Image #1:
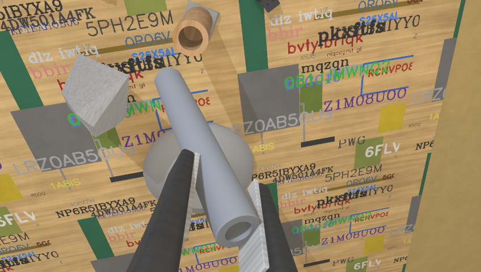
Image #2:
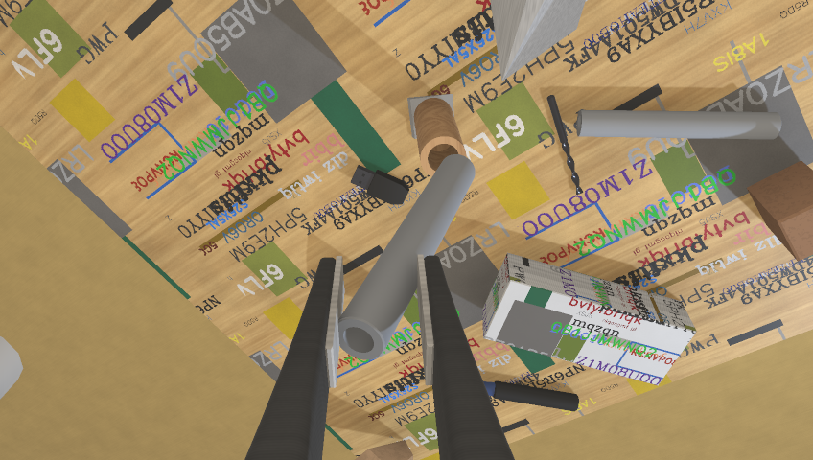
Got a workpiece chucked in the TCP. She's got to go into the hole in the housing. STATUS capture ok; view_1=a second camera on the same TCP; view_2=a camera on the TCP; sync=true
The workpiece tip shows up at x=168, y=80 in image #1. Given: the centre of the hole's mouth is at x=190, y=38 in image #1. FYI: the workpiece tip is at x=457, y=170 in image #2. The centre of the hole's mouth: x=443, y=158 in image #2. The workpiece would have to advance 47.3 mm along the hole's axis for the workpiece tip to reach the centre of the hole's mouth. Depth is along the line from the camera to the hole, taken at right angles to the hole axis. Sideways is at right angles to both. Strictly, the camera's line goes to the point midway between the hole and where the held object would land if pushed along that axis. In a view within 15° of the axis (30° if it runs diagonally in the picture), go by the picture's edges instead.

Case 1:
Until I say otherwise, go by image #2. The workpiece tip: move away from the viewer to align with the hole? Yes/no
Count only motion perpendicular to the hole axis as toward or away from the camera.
Yes
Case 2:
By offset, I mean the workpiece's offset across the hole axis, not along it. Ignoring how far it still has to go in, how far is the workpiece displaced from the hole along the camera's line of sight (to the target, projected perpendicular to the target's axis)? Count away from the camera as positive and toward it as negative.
-13.7 mm
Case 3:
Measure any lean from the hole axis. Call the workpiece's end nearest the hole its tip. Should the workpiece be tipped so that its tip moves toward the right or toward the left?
Its tip should move toward the left.
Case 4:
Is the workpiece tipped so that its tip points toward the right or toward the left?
Its tip points toward the right.
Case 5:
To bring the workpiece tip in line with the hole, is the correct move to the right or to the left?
Left
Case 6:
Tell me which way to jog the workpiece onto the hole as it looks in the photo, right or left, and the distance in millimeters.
Left, 4.8 millimeters
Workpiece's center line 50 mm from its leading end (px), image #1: x=192, y=131
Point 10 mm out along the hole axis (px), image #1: x=188, y=42
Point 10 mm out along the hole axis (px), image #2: x=445, y=166
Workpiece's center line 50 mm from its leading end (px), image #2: x=421, y=232
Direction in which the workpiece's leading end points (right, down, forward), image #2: [0.32, -0.51, 0.80]
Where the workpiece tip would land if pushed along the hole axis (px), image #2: x=446, y=130
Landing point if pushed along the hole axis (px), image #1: x=179, y=57
